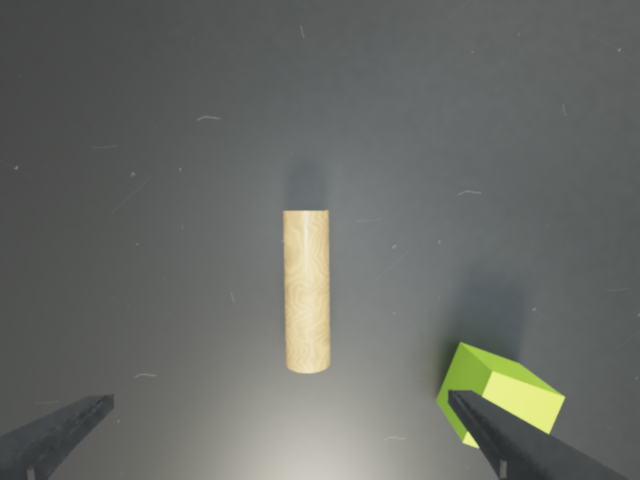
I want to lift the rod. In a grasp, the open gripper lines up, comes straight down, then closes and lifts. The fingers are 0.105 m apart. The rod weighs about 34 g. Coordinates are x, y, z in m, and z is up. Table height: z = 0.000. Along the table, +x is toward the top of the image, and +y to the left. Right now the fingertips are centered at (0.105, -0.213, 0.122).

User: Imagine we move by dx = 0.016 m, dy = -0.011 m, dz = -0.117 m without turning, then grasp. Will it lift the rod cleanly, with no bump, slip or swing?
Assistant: Yes

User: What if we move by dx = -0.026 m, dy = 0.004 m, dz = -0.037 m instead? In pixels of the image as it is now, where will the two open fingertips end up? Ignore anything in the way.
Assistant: (157, 413) and (403, 409)

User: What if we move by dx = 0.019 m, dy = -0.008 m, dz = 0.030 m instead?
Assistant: (72, 390) and (535, 383)

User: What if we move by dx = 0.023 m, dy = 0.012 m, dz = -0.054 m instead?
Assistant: (151, 289) and (379, 287)

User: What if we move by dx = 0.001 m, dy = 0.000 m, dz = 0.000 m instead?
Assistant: (114, 397) and (447, 392)
